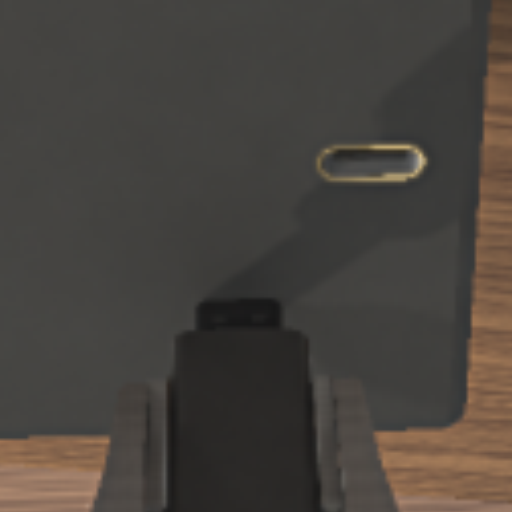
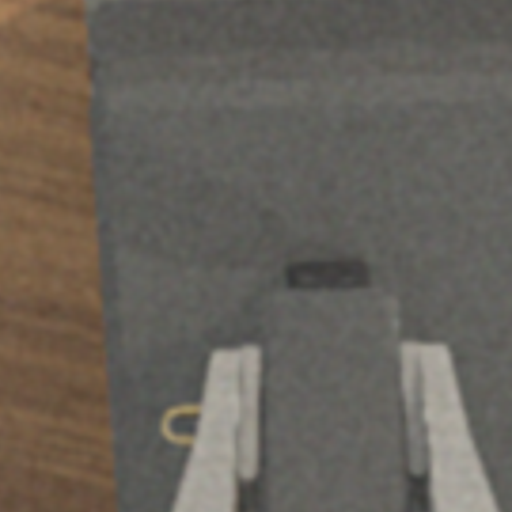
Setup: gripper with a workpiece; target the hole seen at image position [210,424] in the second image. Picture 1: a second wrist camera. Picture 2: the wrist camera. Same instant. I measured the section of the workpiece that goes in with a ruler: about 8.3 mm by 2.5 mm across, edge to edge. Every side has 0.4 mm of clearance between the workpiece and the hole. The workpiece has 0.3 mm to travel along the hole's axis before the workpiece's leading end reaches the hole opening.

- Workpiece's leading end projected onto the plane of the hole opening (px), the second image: (327,268)
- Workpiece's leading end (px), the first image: (238,308)
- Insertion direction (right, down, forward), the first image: [-0.01, -0.56, 0.83]
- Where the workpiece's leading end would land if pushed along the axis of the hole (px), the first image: (238,306)
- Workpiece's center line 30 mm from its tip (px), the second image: (333,483)

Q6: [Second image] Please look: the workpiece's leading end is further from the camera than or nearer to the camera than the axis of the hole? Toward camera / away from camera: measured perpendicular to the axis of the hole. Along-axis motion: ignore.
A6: Nearer

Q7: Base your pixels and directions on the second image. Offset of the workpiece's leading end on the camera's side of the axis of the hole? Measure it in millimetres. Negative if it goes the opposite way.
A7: 18
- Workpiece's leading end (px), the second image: (327,269)

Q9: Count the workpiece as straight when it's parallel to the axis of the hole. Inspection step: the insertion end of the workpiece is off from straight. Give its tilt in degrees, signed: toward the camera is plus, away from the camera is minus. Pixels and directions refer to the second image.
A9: 7°
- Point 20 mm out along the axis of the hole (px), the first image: (386,316)

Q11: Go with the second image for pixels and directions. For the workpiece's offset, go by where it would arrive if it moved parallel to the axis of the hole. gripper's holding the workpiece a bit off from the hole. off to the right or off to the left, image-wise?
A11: to the right

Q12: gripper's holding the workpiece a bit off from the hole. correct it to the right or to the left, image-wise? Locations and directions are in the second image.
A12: to the left
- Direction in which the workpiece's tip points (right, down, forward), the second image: [-0.01, -0.46, 0.89]
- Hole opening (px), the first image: (370,162)
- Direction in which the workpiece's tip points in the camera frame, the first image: [-0.01, -0.46, 0.89]
